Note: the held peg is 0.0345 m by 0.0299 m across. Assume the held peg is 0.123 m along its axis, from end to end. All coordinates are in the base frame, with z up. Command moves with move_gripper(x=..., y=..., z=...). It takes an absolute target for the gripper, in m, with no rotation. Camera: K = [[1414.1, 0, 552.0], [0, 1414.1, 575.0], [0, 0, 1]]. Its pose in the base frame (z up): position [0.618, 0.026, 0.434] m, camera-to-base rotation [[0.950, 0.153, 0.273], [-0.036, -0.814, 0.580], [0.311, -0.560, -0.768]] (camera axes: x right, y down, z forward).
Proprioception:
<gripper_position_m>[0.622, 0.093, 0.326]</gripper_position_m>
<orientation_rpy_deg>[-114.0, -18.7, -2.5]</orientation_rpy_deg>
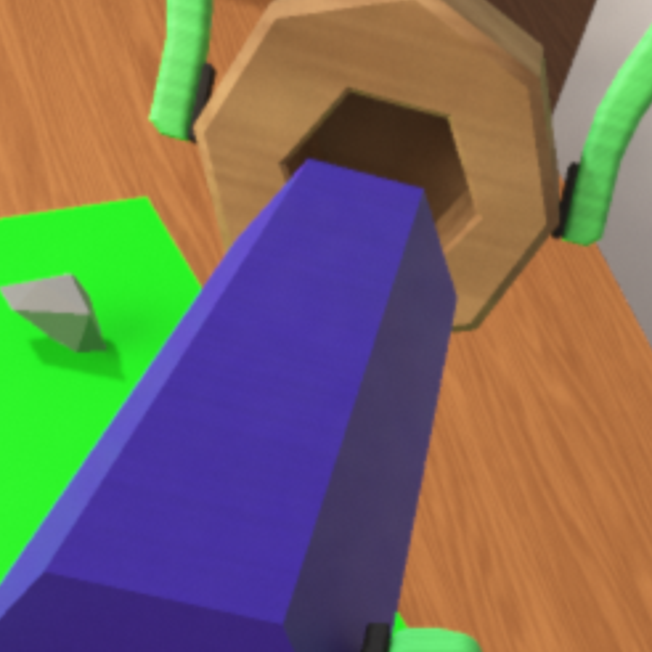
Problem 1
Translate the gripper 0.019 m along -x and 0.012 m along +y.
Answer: move_gripper(x=0.603, y=0.105, z=0.326)
